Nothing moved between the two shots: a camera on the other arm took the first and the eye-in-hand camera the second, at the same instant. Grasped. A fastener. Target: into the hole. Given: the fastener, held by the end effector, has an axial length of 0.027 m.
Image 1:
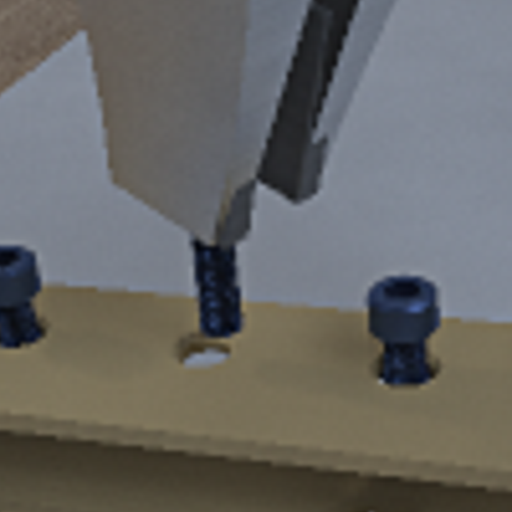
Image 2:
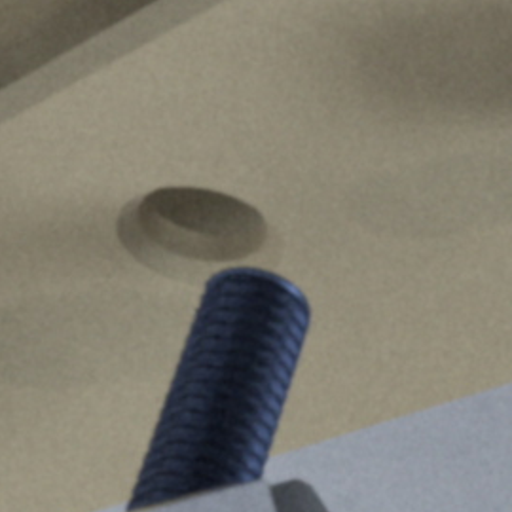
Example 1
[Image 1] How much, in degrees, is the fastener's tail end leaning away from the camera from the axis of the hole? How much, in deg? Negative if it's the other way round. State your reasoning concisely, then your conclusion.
Tip at (222, 329)
10 mm back along its center line: (215, 261)
If it were straight, that would be at (213, 265)
The difference has a component of 4.5 px further from the camera
At about 3.64 px/mm, that's 4.5 / 3.64 = 1.2 mm
Its tail end leans asin(1.2 / 10) = 7° that way, so its tip points nearer to the camera
So: 7
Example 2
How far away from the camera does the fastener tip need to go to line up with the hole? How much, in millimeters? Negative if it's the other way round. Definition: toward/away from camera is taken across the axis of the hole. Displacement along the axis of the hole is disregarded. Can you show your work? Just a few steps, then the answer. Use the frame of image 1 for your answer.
Image 1: tip at (222, 329), hole at (204, 348)
Image 2: tip at (258, 300), hole at (199, 238)
Let g be the gap along the axis, d the offset away from image 1's camera, and s the offset to the right in image 1
s ≈ 2.8 mm
In image 1 it looks 2.1 mm out along the axis: 0.85 g + 0.53 d = 2.1
In image 2 it looks 3.8 mm across the axis (right is positive): -0.97 d + 0.25 s = 3.8
Solving: g = 4.5 mm, d = -3.2 mm
So: 3.2
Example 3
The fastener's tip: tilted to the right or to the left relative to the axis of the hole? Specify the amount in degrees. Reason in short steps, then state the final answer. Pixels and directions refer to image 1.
Tip at (222, 329)
10 mm back along its center line: (215, 261)
If it were straight, that would be at (213, 265)
The difference has a component of 2.2 px to the right
At about 7.53 px/mm, that's 2.2 / 7.53 = 0.3 mm
Its tail end leans asin(0.3 / 10) = 2° that way, so its tip points to the left
So: Left, 2°
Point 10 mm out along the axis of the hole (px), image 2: (167, 389)
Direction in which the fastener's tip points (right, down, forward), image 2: [0.35, -0.72, 0.60]
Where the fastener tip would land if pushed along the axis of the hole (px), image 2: (270, 233)
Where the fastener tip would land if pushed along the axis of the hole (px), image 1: (225, 357)
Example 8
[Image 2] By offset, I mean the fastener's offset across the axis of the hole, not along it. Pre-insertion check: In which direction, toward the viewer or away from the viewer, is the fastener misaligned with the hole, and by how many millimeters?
Toward the viewer, 1.8 mm
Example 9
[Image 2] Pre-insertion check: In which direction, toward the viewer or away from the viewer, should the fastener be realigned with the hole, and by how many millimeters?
Away from the viewer, 1.8 mm
